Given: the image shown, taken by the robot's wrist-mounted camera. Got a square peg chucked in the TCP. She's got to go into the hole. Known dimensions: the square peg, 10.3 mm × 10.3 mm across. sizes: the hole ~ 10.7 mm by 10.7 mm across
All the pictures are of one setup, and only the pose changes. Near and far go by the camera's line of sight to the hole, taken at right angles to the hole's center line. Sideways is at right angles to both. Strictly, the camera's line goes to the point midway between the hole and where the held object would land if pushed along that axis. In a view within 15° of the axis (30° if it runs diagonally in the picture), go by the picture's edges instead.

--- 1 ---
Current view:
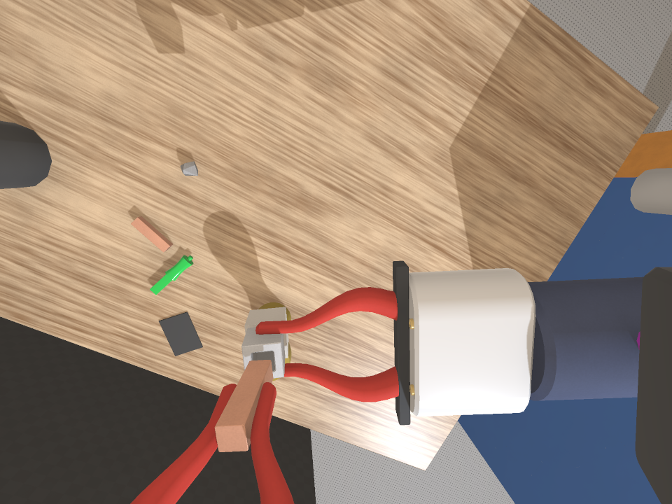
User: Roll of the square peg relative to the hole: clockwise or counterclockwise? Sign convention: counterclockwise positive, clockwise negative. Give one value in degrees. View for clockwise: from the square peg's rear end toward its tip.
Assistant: 1
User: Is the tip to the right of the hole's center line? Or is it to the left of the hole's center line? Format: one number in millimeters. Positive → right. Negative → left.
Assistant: -0.2
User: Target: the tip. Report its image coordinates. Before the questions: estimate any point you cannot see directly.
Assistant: [261, 370]
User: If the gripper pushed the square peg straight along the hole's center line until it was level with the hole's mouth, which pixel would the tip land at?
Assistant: [262, 362]
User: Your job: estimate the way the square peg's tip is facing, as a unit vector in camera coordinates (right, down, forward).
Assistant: [0.02, -0.20, 0.98]
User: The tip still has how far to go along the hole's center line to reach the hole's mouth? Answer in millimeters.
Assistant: 6.9 mm

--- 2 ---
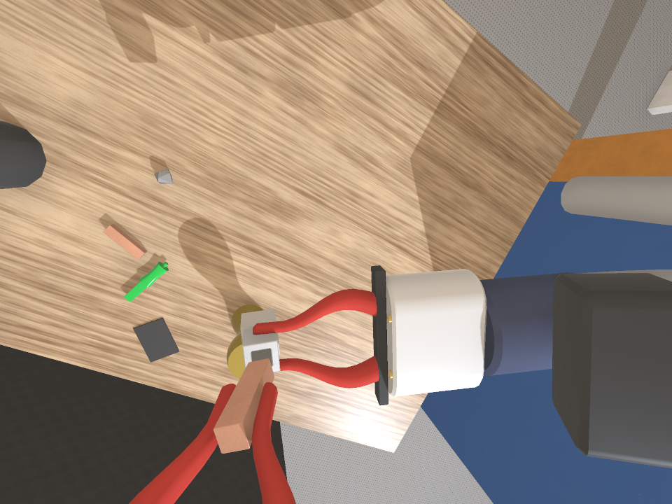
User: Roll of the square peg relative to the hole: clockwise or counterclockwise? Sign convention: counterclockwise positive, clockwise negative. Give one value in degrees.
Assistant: 10
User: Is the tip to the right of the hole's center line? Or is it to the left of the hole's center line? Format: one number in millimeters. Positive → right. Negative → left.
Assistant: -0.5
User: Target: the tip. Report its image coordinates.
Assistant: [261, 370]
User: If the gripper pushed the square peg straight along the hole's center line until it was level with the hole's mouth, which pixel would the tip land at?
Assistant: [259, 343]
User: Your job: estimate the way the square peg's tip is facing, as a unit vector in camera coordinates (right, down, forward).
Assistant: [0.02, -0.20, 0.98]
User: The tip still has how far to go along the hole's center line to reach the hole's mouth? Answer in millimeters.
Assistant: 26.9 mm

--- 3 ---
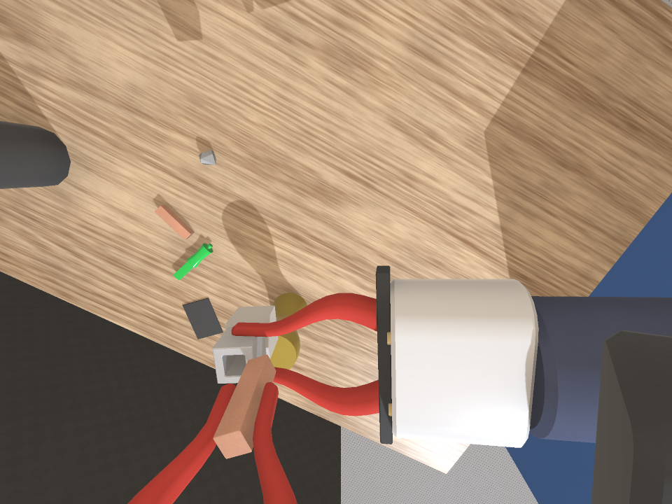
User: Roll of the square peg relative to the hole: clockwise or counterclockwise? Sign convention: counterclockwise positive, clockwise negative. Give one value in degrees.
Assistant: 18
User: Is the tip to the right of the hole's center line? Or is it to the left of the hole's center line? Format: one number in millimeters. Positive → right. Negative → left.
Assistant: 11.4
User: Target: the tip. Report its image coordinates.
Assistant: [262, 366]
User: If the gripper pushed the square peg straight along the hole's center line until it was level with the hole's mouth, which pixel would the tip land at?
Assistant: [262, 365]
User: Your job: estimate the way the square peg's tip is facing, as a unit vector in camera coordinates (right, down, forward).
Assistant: [0.03, -0.31, 0.95]
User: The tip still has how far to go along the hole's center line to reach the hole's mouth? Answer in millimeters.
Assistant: 0.7 mm

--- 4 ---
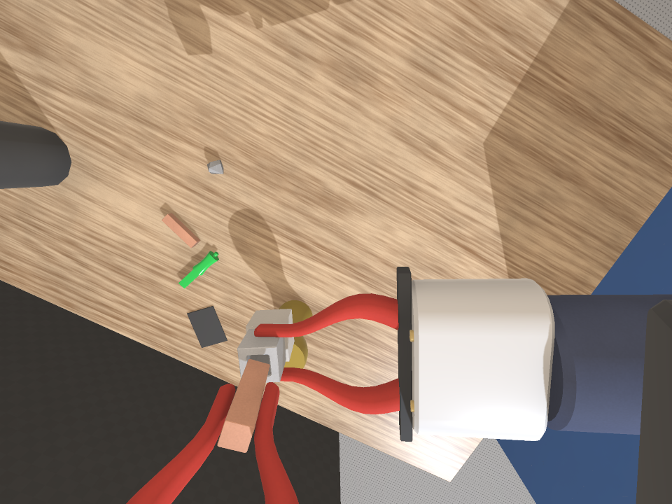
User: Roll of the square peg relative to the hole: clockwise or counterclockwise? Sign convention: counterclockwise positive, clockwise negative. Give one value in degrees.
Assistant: -22
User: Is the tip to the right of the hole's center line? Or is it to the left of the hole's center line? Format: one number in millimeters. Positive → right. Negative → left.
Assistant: 0.0
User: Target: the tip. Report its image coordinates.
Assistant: [256, 371]
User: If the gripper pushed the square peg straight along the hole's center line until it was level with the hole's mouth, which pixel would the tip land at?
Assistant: [258, 366]
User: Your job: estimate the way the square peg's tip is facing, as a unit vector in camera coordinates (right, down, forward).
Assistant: [-0.07, -0.17, 0.98]
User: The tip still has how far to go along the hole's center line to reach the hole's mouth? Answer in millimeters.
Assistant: 4.4 mm

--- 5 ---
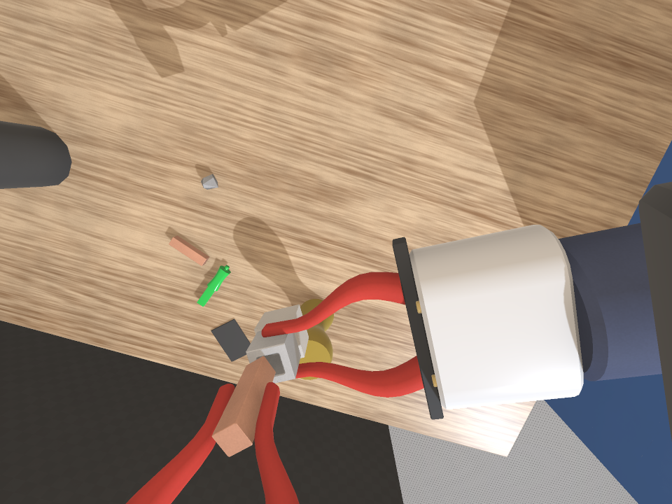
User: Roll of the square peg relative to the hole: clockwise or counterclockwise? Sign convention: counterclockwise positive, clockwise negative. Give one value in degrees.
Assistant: 17
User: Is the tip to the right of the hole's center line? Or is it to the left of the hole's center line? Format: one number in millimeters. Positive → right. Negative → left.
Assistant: -3.5
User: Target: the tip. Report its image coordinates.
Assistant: [261, 369]
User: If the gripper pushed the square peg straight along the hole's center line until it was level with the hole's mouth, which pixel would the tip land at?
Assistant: [261, 368]
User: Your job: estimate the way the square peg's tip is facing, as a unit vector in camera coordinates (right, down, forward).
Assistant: [0.01, -0.23, 0.97]
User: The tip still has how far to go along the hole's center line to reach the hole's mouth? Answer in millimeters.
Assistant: 0.7 mm

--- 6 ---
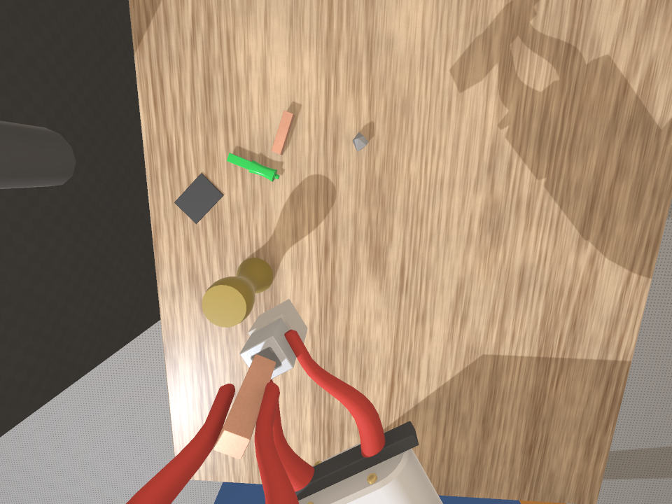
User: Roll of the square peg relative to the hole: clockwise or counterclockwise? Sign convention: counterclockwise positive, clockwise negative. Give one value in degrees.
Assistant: 36
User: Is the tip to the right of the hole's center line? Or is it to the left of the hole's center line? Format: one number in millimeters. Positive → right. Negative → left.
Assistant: -0.8
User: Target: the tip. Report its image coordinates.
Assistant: [262, 366]
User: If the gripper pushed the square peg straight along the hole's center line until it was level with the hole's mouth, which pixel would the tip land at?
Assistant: [263, 362]
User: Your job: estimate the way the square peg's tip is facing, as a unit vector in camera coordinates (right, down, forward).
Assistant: [0.03, -0.30, 0.95]
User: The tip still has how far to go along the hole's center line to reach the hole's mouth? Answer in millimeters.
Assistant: 3.0 mm

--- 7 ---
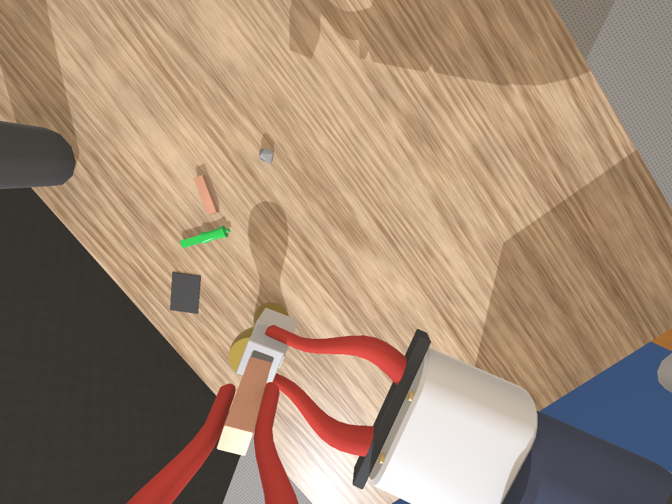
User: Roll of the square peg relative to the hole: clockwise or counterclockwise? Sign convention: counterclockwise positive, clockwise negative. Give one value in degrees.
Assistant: 3
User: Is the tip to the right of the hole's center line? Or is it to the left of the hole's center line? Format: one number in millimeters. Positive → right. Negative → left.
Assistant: 0.3
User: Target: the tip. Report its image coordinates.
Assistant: [257, 368]
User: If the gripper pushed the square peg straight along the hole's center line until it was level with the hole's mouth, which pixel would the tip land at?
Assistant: [262, 359]
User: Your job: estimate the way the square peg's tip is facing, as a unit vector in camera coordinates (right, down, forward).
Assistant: [-0.05, -0.24, 0.97]
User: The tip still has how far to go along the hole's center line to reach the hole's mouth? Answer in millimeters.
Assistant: 9.0 mm

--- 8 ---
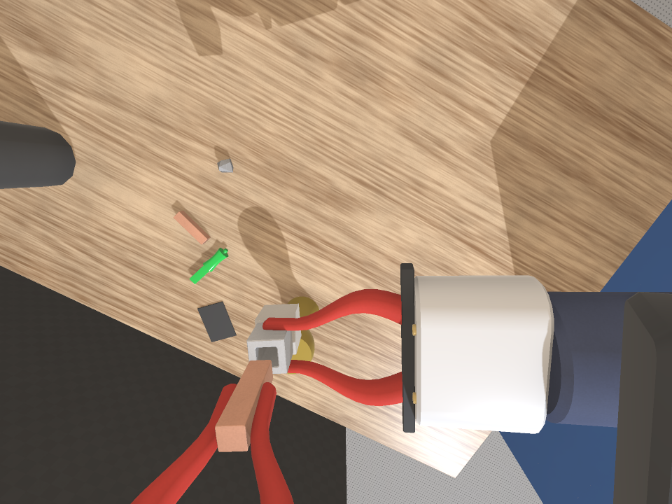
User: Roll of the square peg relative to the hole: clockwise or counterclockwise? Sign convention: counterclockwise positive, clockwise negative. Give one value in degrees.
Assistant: 0
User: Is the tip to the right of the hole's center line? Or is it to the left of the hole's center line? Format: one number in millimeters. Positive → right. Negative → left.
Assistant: 0.0
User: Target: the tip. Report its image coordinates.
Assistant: [261, 370]
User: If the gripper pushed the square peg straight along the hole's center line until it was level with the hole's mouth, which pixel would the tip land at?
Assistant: [266, 357]
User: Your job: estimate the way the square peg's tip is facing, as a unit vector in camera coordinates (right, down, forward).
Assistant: [0.02, -0.20, 0.98]
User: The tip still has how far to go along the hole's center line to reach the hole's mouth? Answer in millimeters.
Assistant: 11.2 mm
